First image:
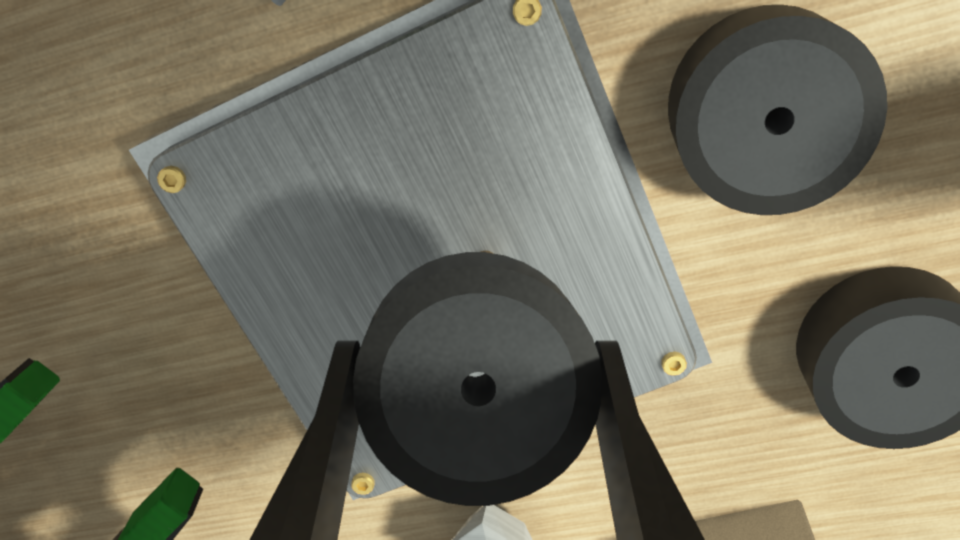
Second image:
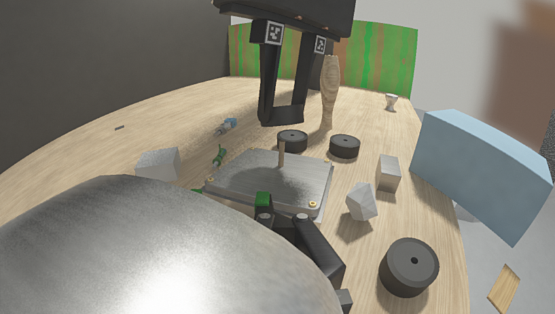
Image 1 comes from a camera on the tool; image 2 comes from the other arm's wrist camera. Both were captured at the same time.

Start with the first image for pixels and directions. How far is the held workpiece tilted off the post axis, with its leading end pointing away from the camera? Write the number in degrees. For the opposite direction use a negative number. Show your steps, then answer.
Leading end at [475, 361]
10 mm back along its center line: [477, 378]
If it were straight, that would be at [475, 392]
The difference has a component of 12.7 px toward the camera
At about 5.54 px/mm, that's 12.7 / 5.54 = 2.3 mm
Its rear end leans asin(2.3 / 10) = 13° that way, so its leading end points away from the camera
Answer: 13

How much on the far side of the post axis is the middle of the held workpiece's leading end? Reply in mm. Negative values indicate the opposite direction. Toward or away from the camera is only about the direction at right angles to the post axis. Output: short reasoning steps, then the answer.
The first image: leading end at [475, 361], post at [486, 311]
The second image: leading end at [282, 124], post at [282, 141]
Let g be the gap along the axis, d the offset away from the first image's camera, and s the offset to the right in the first image
s ≈ -2.1 mm
In the first image it looks 8.4 mm out along the axis: 0.43 g + 0.9 d + 0.01 s = 8.4
In the second image it looks 14.3 mm out along the axis: 0.95 g - 0.21 d + 0.24 s = 14.3
Solving: g = 16.0 mm, d = 1.7 mm
Answer: 1.7

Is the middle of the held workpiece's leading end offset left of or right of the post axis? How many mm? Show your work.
Leading end at [475, 361], post at [486, 311]
Gap along the axis ≈ 16.0 mm
Pushed straight on, it lands at [475, 319]
Its miss has a component of 11.4 px left
Scale that way ≈ 5.38 px/mm
Offset = 11.4 / 5.38 = 2.1 mm
Answer: 2.1 mm left

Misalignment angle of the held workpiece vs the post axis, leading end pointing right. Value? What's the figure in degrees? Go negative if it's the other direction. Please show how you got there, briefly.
Leading end at [475, 361]
10 mm back along its center line: [477, 378]
If it were straight, that would be at [475, 392]
The difference has a component of 2.3 px right
At about 6.39 px/mm, that's 2.3 / 6.39 = 0.4 mm
Its rear end leans asin(0.4 / 10) = 2° that way, so its leading end points left
Answer: -2
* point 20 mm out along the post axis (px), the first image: [488, 364]
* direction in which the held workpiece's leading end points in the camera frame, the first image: [-0.03, -0.17, 0.98]
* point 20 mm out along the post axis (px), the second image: [283, 119]
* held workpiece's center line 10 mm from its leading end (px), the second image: [281, 112]
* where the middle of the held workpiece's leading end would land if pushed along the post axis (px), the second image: [281, 142]

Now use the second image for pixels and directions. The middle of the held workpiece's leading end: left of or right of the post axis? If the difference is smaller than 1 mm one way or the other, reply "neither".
neither

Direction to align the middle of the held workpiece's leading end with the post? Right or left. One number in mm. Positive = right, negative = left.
0.2
